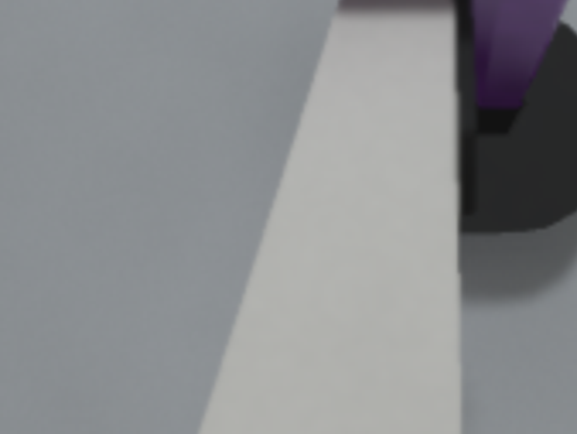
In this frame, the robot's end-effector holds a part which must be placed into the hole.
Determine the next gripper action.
It's lined up and straight, so slide it straight in.
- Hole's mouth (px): (490, 104)
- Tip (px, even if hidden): (498, 74)
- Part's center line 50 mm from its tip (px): (515, 3)
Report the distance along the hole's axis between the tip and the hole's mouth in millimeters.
Unclear from nearly end-on: about 16 to 39 mm. A side view would settle it.
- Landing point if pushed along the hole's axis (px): (490, 104)
